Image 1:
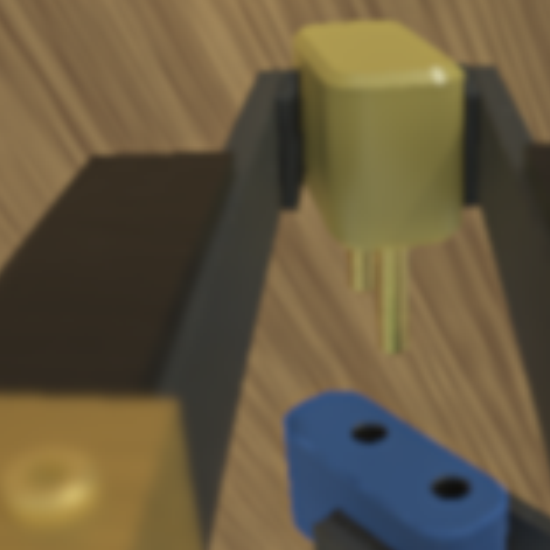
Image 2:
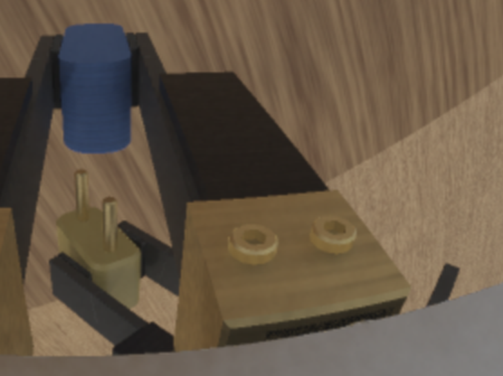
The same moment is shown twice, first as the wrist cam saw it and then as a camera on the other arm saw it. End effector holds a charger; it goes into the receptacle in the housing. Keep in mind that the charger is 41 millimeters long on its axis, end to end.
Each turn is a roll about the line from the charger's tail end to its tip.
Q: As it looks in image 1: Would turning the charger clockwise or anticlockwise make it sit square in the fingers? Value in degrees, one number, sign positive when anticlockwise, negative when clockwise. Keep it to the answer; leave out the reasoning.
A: -14
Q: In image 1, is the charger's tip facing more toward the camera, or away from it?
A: away
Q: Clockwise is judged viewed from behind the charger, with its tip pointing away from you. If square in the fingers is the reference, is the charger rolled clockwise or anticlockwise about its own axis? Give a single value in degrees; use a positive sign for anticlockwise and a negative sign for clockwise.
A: 14
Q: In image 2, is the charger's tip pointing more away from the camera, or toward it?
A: toward
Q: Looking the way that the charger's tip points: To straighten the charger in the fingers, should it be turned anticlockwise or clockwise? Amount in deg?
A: clockwise, 14°
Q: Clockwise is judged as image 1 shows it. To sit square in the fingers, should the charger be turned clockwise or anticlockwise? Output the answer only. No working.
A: clockwise
